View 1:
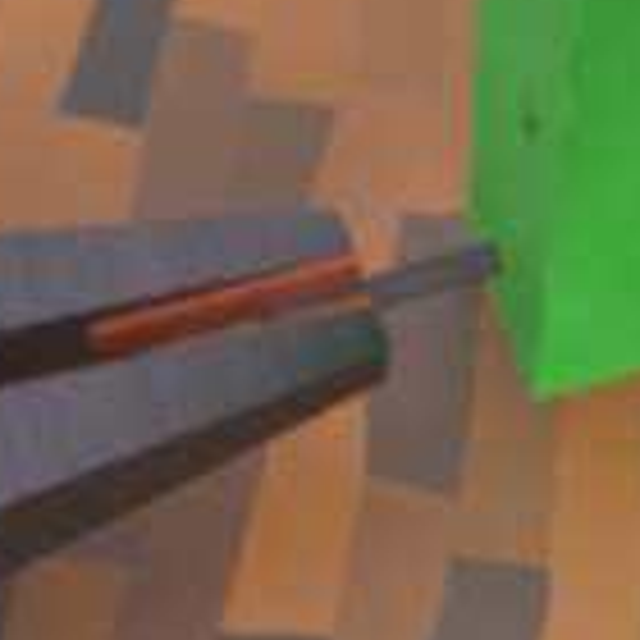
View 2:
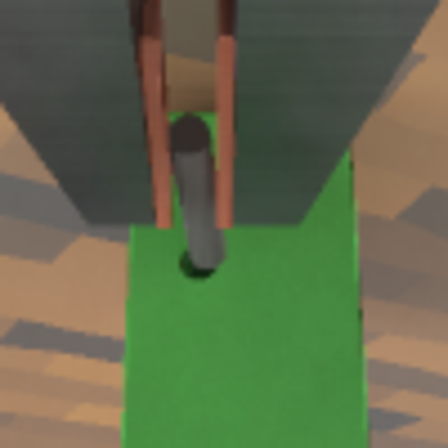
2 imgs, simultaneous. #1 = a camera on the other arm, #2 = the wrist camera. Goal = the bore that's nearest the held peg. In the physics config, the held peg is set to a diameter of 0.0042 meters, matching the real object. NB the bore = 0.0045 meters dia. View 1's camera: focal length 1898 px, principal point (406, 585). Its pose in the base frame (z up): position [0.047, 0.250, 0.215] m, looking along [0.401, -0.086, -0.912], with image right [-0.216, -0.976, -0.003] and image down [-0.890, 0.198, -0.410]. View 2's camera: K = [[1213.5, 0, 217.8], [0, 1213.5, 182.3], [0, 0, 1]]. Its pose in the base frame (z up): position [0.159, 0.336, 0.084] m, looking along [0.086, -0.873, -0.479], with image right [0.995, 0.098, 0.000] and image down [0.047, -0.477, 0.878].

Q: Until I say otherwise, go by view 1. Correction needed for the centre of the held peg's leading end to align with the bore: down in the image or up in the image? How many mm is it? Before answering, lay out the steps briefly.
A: Tip at (495, 256), bore at (519, 258)
Gap along the axis ≈ 2.6 mm
Pushed straight in, it lands at (516, 251)
Its miss has a component of 8.0 px up in the image
Scale that way ≈ 8.48 px/mm
Offset = 8.0 / 8.48 = 0.9 mm
=> down, 0.9 mm
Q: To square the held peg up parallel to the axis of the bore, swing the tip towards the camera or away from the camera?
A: towards
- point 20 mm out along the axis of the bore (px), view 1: (359, 303)
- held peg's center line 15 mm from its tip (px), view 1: (378, 291)
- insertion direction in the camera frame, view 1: [0.95, -0.28, 0.12]
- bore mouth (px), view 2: (199, 262)
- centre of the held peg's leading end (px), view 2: (208, 252)
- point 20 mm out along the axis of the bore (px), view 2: (196, 178)
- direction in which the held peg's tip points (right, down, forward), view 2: [0.06, 0.43, 0.90]
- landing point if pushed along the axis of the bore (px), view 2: (208, 262)
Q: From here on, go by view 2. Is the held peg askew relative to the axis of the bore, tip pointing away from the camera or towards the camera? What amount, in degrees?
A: away, 3 degrees
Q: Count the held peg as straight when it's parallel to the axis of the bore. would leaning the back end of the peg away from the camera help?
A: yes
